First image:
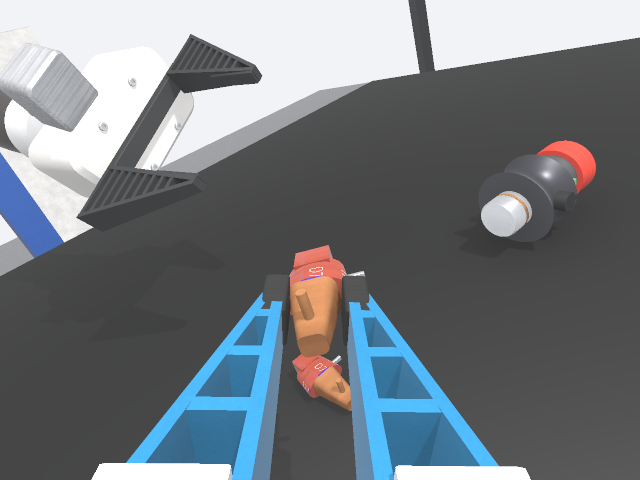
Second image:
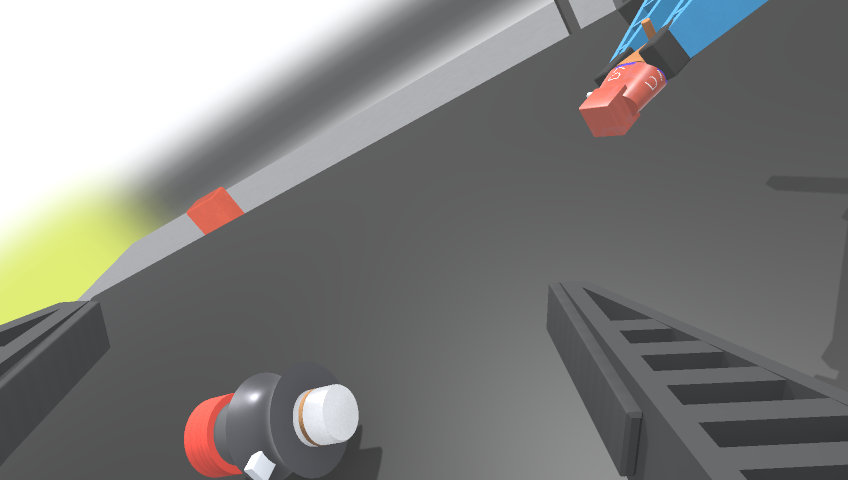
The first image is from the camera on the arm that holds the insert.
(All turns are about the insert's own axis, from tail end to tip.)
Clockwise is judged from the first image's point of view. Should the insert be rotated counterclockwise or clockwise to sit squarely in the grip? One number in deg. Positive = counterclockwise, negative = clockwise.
-17
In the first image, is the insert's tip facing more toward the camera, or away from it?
away
